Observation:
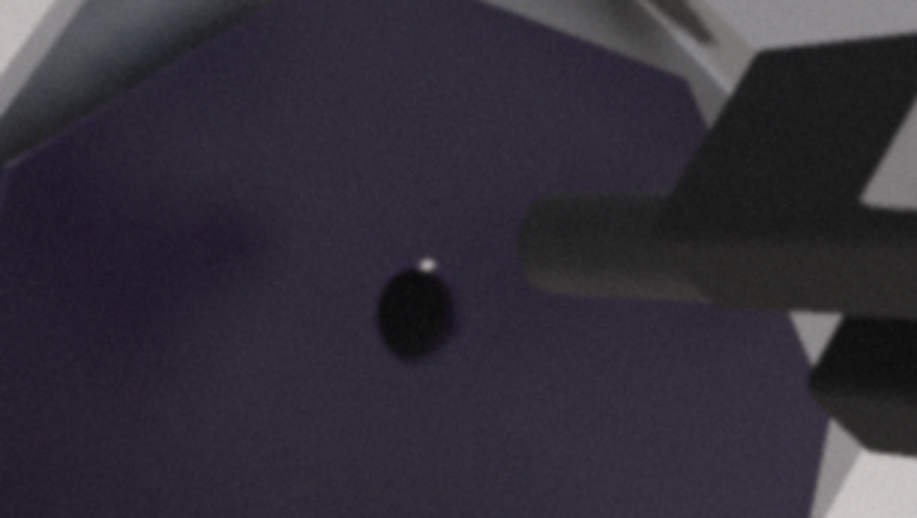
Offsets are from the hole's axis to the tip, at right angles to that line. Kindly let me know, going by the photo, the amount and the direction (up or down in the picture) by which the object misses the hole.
Up, 6.0 mm
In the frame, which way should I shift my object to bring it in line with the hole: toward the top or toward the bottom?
bottom
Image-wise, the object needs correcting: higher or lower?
Lower
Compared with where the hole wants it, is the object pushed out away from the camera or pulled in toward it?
Pulled in
